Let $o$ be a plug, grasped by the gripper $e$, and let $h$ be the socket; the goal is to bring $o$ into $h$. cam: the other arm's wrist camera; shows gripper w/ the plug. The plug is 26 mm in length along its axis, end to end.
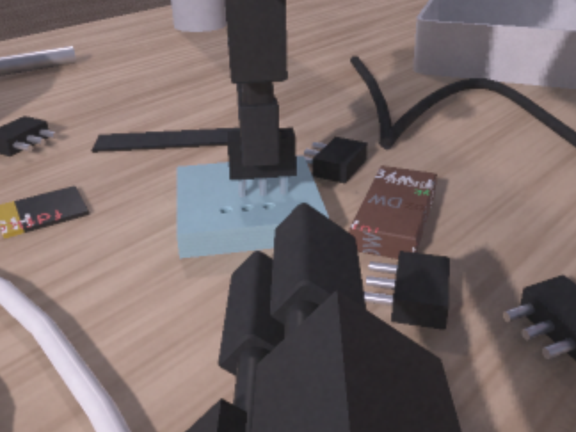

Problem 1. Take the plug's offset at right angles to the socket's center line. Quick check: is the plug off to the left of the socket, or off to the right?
It's off to the right.

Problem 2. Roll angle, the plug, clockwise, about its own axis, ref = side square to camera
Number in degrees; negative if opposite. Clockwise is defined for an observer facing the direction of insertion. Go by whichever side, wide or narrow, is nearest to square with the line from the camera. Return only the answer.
-3

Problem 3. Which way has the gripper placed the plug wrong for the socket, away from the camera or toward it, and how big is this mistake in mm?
Away from the camera, 9 mm.

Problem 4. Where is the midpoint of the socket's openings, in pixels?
[247, 207]

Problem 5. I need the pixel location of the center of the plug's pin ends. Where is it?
[263, 194]

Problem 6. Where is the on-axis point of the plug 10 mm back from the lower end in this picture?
[262, 171]

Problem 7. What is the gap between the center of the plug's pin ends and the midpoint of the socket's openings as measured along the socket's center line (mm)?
0

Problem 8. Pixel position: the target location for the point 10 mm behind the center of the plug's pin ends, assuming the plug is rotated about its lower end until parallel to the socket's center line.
[262, 171]

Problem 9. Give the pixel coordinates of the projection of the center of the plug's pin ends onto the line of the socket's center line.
[247, 207]

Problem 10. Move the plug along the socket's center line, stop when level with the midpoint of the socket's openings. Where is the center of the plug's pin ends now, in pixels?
[263, 194]
